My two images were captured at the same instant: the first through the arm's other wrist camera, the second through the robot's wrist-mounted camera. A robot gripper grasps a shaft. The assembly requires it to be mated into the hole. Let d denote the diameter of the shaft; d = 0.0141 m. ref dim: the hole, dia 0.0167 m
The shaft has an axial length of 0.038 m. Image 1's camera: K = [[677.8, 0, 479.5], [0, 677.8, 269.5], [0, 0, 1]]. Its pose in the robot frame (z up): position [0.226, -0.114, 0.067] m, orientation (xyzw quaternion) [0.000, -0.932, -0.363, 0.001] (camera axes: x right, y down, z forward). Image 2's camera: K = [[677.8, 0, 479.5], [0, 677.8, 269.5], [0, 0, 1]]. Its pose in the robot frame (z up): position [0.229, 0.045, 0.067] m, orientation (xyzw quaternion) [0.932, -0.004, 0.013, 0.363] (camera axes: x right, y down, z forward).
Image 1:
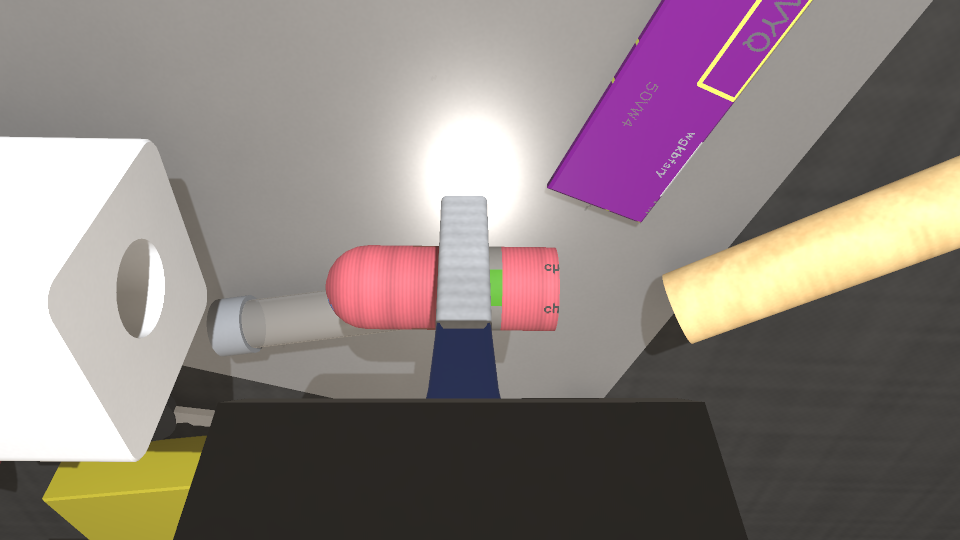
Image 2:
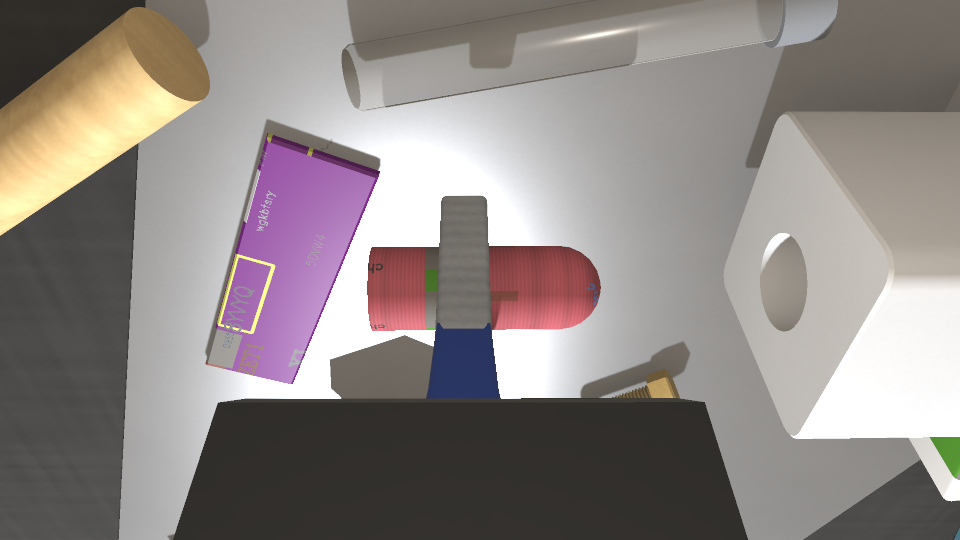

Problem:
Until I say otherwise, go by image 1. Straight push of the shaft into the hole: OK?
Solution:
Yes. It's lined up and straight, so push it straight in.
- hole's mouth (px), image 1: [142, 288]
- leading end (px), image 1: [327, 286]
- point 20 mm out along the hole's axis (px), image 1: [261, 289]
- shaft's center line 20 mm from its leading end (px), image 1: [446, 287]
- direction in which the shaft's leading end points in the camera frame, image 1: [-1.00, -0.01, -0.01]
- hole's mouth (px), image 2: [781, 282]
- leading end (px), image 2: [599, 287]
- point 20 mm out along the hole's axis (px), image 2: [665, 282]
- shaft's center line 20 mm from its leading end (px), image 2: [481, 288]
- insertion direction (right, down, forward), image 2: [1.00, -0.01, 0.03]
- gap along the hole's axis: 3.12 cm
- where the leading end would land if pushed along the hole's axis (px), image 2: [780, 286]
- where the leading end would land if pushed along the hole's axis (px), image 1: [140, 284]
